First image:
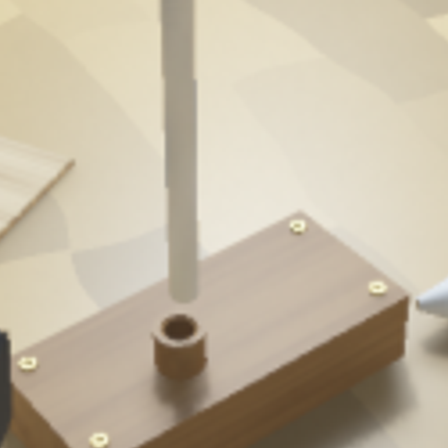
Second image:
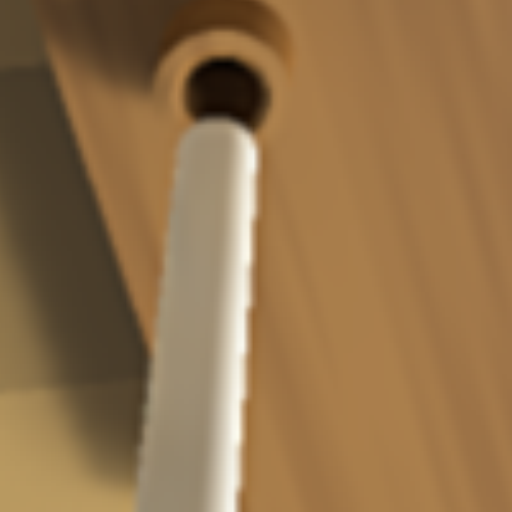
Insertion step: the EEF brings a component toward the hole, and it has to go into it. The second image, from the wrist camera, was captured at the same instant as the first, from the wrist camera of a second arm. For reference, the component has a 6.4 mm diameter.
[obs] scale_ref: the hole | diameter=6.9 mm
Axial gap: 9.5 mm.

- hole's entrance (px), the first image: [179, 327]
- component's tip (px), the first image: [184, 293]
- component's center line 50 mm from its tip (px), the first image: [179, 91]
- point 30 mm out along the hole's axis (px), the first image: [173, 219]
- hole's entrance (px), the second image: [221, 97]
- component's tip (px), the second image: [216, 155]
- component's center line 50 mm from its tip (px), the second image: [190, 451]
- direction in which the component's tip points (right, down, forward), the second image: [0.12, -0.52, 0.85]
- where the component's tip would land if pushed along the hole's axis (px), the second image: [221, 114]
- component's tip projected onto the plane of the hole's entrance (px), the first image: [185, 326]
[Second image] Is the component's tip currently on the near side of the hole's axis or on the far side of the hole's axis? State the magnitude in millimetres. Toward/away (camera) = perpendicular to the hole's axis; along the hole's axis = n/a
far side, 1 mm
